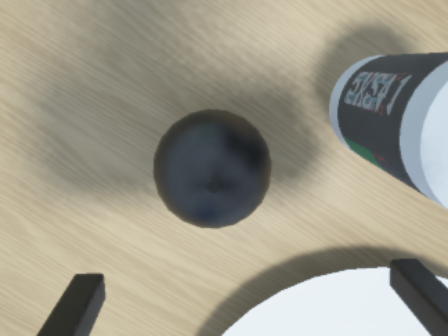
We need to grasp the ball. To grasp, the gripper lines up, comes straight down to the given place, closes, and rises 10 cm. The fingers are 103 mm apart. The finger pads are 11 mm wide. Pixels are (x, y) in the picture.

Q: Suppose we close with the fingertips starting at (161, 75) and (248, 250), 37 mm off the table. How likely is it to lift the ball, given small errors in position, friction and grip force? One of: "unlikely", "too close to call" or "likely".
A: likely
